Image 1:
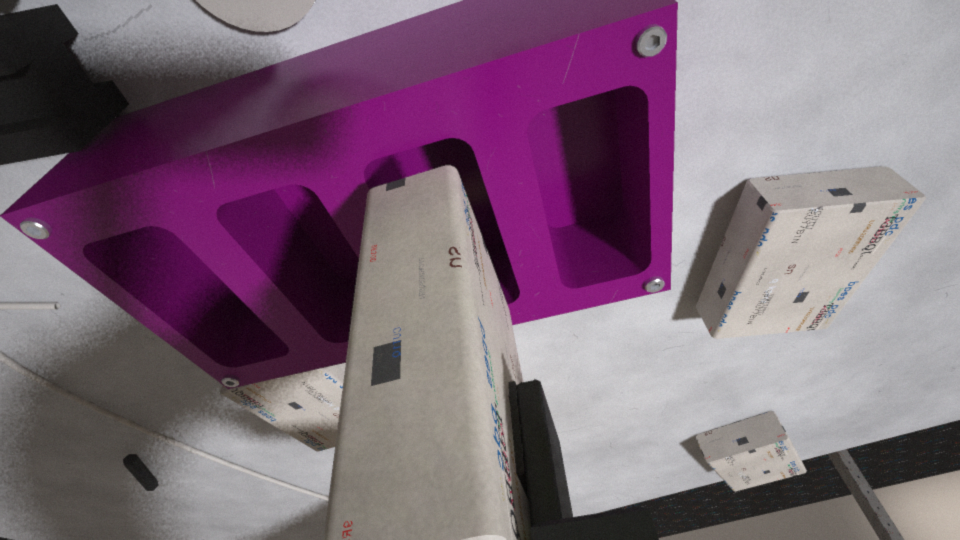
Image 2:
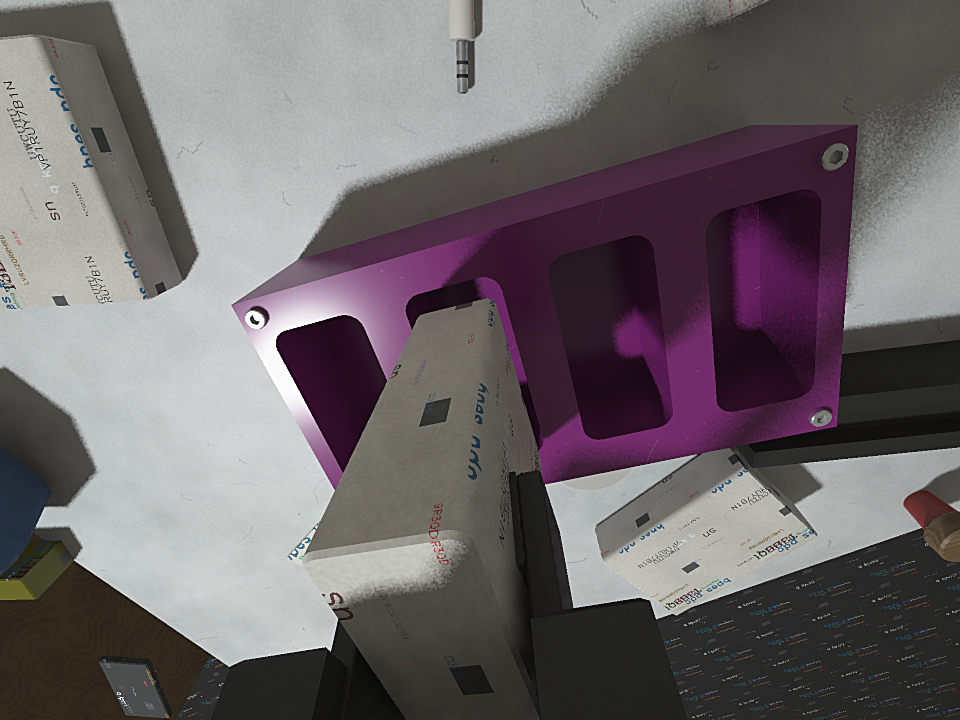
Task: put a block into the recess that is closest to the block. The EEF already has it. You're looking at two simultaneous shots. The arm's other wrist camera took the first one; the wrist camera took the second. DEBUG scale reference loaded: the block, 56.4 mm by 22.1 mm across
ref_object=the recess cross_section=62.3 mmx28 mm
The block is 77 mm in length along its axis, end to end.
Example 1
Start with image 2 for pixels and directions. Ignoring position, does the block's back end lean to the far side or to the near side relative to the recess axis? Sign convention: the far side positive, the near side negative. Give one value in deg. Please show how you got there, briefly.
Leading end at (483, 394)
50 mm back along its center line: (467, 531)
If it were straight, that would be at (477, 528)
The difference has a component of 3.2 px to the far side
At about 3.73 px/mm, that's 3.2 / 3.73 = 0.9 mm
Its back end leans asin(0.9 / 50) = 1° that way, so its leading end points to the near side
Answer: 1
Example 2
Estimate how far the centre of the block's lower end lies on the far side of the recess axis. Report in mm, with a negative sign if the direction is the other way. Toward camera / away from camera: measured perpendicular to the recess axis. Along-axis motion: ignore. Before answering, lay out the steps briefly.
Image 2: leading end at (483, 394), recess at (479, 381)
Image 1: leading end at (447, 260), recess at (452, 243)
Let g be the gap along the axis, d the offset away from image 2's camera, and s the offset to the right in image 2
s ≈ 1.3 mm
In image 2 it looks 3.7 mm out along the axis: 0.49 g + 0.87 d - 0.01 s = 3.7
In image 1 it looks 4.6 mm out along the axis: 0.66 g - 0.75 d - 0.02 s = 4.6
Solving: g = 7.2 mm, d = 0.2 mm
Answer: 0.2
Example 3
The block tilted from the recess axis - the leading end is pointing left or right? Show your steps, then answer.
Leading end at (483, 394)
50 mm back along its center line: (467, 531)
If it were straight, that would be at (477, 528)
The difference has a component of 10.2 px left
At about 5.16 px/mm, that's 10.2 / 5.16 = 2.0 mm
Its back end leans asin(2.0 / 50) = 2° that way, so its leading end points right
Answer: right
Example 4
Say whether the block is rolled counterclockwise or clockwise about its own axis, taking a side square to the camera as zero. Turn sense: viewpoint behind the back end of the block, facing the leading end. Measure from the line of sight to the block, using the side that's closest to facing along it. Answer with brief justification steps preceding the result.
Across its leading end, its midline runs from (449, 401) to (517, 386)
Square to the camera, that would run from (447, 390) to (518, 398)
So it's rolled about 21° counterclockwise
Answer: counterclockwise
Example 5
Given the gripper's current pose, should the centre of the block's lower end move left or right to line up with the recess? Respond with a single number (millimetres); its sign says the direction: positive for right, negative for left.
-1.3
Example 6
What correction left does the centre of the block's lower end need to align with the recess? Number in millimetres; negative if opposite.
1.3
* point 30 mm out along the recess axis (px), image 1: (454, 327)
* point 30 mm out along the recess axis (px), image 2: (475, 441)
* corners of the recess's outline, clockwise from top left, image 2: (400, 298), (496, 272), (546, 451), (465, 468)
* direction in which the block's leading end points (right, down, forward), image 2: [0.07, -0.47, 0.88]
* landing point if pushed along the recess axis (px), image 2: (483, 381)
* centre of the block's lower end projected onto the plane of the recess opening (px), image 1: (447, 242)
